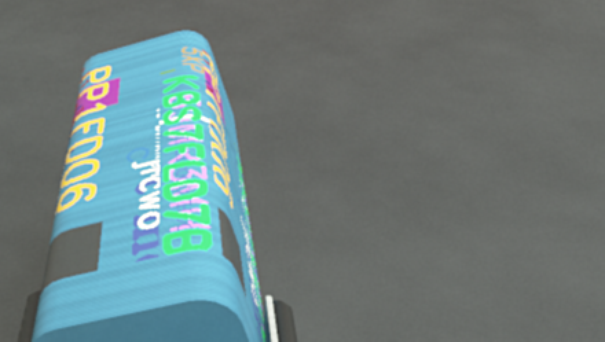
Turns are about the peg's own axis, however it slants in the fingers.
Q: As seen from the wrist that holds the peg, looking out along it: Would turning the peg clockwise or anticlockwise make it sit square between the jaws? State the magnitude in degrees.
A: 18 deg clockwise
